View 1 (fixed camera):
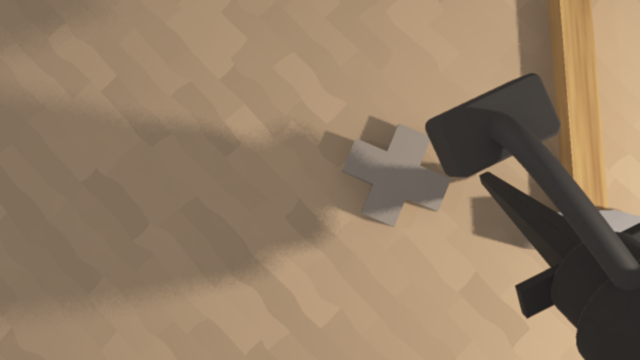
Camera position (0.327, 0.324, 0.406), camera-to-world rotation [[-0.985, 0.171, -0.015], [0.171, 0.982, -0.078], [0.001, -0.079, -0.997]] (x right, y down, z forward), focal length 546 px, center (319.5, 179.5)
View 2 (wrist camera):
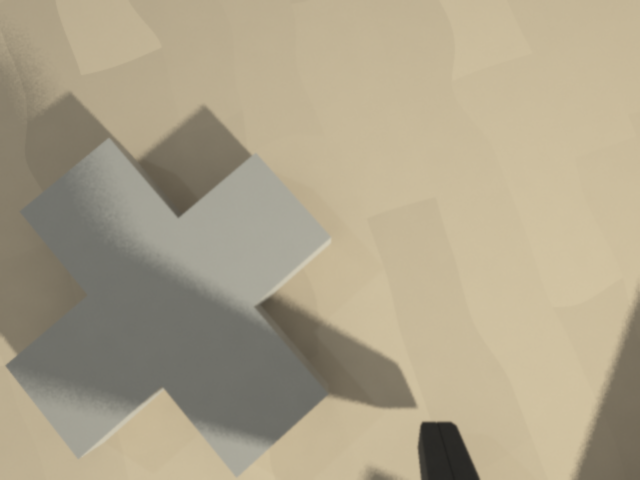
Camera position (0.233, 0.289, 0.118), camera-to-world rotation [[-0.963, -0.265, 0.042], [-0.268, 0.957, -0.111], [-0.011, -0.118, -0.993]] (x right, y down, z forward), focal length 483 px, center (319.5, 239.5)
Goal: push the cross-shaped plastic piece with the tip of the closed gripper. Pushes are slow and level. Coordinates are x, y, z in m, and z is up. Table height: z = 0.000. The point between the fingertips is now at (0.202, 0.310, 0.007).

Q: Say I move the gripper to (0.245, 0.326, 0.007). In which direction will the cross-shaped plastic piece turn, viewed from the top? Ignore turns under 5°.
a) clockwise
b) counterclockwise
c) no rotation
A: a

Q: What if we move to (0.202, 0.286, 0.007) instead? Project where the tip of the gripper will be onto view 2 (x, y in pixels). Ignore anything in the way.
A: (461, 323)
